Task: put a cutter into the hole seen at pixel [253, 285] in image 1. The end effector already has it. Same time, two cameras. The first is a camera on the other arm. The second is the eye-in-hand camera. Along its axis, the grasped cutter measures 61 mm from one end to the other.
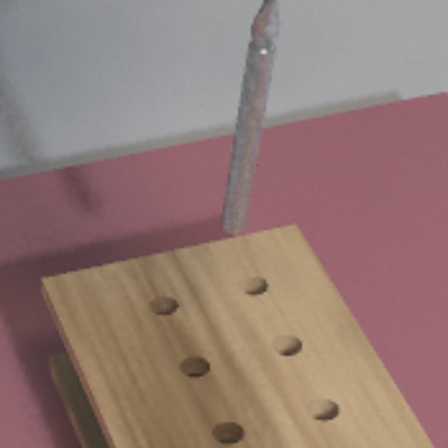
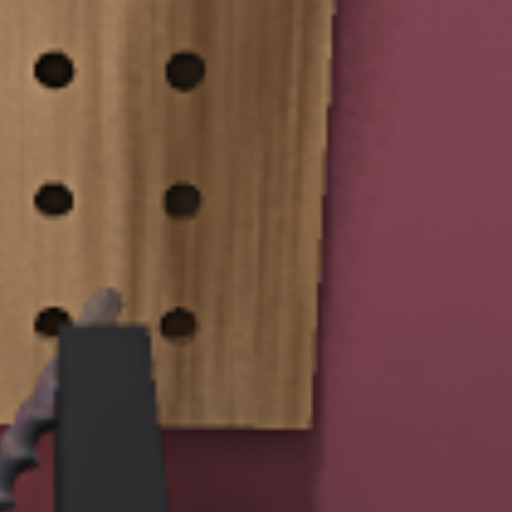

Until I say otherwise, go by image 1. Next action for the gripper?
Tilt the cutter's tail end 7 degrees left and 3 degrees towards the camera, pivoting on its leading end. Shift the cutter 3 mm right and 8 mm away from the camera. Then guide it straight in.
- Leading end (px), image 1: (232,227)
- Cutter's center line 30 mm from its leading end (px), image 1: (265,25)
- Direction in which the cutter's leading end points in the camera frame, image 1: [-0.14, 0.70, 0.71]
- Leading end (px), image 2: (106,303)
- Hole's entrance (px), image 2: (53,325)
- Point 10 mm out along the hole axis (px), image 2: (50,349)
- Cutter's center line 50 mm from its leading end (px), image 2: (8,470)
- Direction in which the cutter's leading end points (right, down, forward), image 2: [0.18, -0.31, 0.93]
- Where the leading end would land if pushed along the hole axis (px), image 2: (107,268)
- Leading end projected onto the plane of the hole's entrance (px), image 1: (231,322)
